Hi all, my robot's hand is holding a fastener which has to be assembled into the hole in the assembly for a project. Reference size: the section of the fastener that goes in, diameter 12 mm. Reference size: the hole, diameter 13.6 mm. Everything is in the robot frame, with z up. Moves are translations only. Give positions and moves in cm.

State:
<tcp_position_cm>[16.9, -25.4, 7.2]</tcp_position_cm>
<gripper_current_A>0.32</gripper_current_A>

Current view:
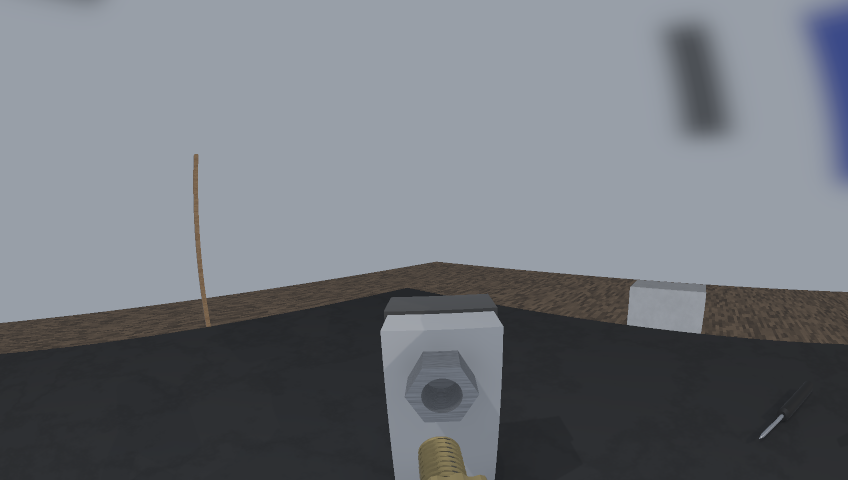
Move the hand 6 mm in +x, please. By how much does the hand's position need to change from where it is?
[0.6, 0.0, 0.0]
